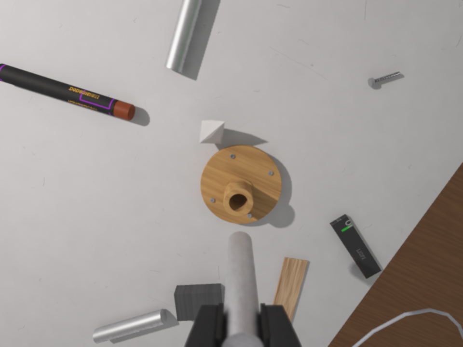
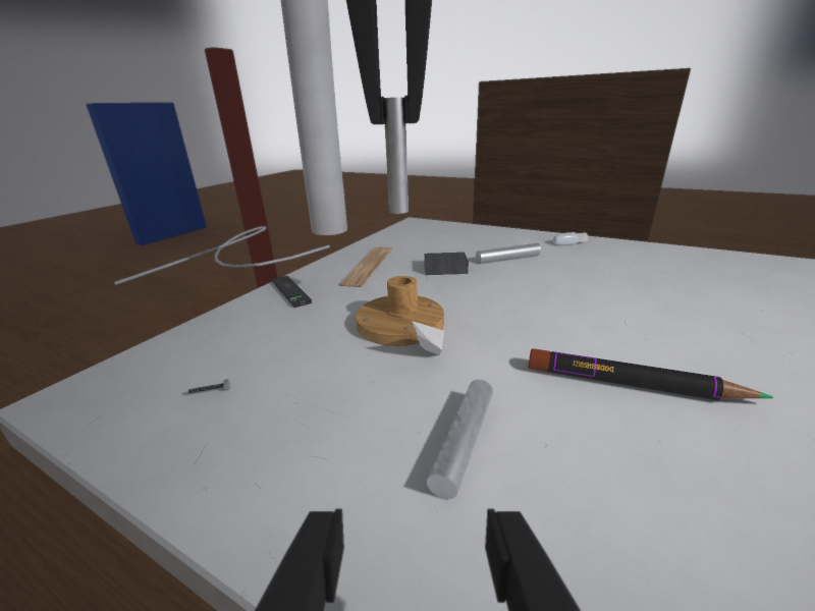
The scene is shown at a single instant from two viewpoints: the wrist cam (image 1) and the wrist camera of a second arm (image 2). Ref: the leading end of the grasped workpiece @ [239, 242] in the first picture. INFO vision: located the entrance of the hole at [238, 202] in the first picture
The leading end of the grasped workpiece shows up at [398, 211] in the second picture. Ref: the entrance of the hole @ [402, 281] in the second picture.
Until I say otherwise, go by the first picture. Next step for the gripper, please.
Shift the grasped workpiece 4.8 mm nearer to the camera. Then slide it straight in.
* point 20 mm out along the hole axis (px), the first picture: [238, 212]
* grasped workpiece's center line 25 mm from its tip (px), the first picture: [240, 265]
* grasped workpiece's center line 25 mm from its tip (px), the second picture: [397, 177]
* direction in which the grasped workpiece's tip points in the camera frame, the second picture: [0.03, 0.88, 0.46]
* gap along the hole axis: 55.8 mm
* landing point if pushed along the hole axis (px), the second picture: [401, 278]
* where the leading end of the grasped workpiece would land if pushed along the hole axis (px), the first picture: [239, 208]
